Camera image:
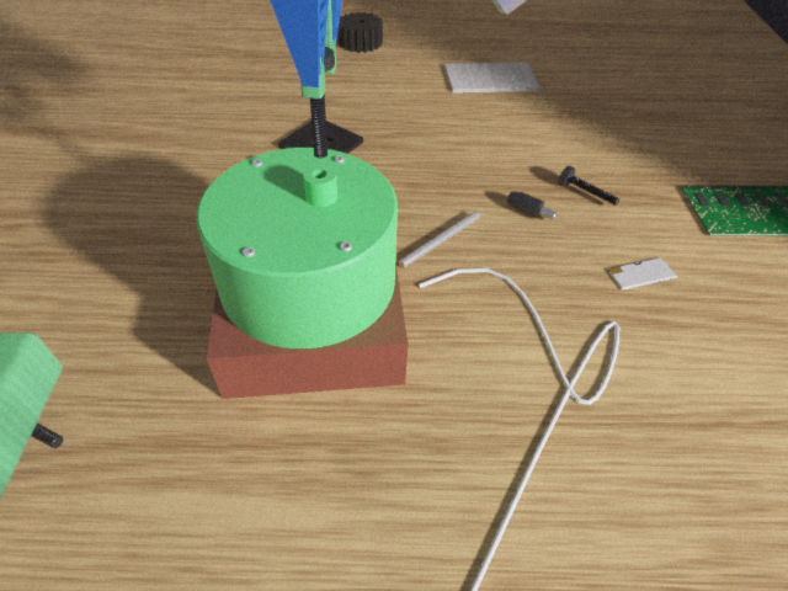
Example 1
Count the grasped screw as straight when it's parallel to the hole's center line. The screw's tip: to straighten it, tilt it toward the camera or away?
Away, by 5°.
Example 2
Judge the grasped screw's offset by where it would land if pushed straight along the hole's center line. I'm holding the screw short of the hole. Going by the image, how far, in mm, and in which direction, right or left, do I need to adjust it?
1.2 mm, left
